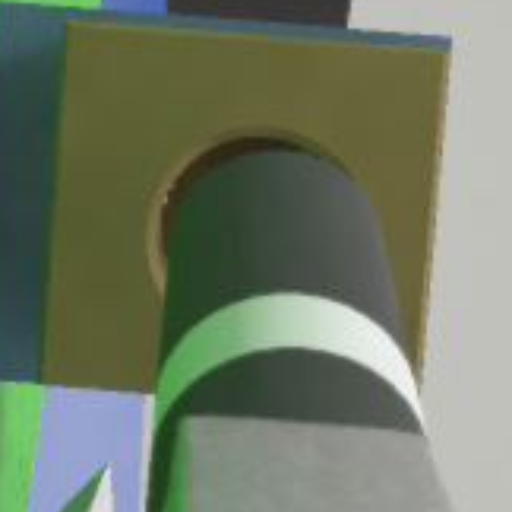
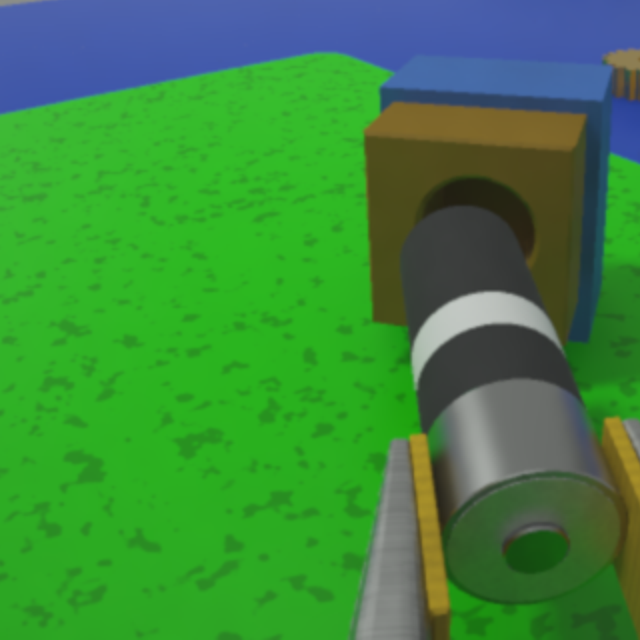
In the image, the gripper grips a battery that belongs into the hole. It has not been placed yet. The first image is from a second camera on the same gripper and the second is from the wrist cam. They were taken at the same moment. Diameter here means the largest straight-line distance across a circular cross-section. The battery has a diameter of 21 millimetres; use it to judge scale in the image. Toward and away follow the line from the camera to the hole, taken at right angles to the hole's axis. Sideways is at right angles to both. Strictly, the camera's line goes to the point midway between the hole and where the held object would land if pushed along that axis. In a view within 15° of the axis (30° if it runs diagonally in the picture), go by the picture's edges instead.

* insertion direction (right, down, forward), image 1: [0.03, -0.05, 1.00]
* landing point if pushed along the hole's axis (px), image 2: (476, 229)
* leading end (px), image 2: (459, 260)

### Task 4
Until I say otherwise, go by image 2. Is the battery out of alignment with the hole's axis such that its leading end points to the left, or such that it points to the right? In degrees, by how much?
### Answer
18° left

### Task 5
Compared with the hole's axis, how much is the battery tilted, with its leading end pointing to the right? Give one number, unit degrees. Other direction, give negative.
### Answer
-18
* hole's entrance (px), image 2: (476, 234)
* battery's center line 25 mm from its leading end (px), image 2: (479, 334)
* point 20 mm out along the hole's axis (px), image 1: (266, 251)
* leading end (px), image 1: (274, 248)

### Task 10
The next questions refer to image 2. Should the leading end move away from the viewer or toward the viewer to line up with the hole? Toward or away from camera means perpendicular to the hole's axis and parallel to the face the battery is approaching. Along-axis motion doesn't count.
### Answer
away

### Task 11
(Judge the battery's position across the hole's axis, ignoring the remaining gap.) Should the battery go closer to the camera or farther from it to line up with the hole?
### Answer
Farther
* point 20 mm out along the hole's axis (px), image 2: (449, 285)
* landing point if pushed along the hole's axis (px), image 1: (269, 240)

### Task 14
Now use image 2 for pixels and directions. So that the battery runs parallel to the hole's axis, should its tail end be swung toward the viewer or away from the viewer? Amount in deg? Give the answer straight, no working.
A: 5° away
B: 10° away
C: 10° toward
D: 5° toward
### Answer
B
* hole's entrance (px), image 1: (258, 238)
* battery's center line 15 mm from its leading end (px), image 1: (279, 319)
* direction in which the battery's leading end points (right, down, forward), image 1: [0.04, -0.40, 0.91]
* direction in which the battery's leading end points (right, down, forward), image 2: [-0.06, -0.28, 0.96]

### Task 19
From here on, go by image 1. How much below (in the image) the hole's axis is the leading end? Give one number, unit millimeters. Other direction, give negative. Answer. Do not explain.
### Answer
0.2

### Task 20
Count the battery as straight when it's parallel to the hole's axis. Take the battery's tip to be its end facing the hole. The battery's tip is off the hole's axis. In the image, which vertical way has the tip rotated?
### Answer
Up

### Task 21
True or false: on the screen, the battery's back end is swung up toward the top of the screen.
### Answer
False
